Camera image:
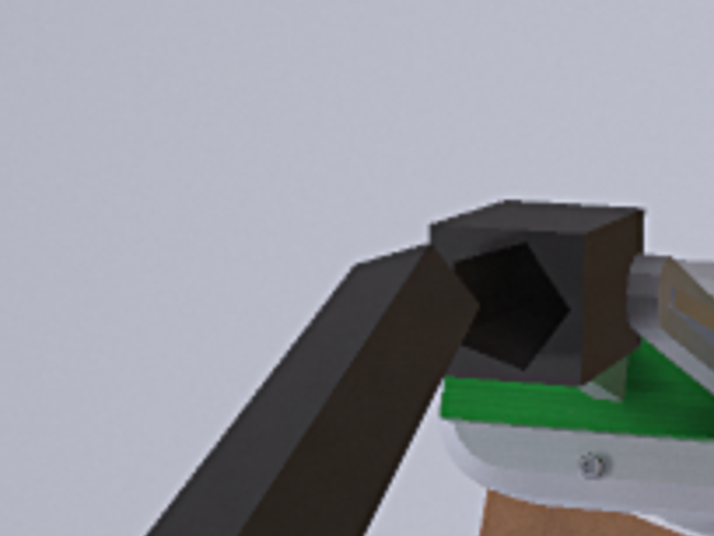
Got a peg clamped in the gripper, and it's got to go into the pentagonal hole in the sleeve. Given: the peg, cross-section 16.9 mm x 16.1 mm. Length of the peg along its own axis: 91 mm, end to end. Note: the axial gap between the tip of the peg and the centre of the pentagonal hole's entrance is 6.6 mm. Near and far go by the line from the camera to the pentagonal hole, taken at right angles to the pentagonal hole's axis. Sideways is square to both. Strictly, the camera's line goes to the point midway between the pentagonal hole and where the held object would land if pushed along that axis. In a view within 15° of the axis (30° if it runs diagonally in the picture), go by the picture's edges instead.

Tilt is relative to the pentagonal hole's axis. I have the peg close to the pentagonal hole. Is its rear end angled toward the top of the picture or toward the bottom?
Bottom

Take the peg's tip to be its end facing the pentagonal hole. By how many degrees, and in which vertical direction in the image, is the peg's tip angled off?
12° up

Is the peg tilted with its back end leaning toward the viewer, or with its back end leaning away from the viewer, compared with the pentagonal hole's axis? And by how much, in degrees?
7° toward

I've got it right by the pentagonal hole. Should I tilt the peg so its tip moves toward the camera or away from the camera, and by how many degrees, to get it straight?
Tip toward the camera, 7°

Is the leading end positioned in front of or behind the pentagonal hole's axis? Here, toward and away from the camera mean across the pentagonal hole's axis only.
behind

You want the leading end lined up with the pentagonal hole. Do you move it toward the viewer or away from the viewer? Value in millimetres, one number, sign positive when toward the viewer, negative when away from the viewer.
9.0

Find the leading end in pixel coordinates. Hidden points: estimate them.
(411, 304)

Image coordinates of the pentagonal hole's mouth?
(505, 305)

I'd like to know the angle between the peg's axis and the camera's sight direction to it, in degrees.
21

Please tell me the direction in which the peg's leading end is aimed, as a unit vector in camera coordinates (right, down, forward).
[0.00, -0.31, 0.95]

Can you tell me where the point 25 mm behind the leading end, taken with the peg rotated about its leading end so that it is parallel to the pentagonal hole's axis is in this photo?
(328, 339)

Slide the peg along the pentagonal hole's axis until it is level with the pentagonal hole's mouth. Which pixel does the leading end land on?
(430, 296)
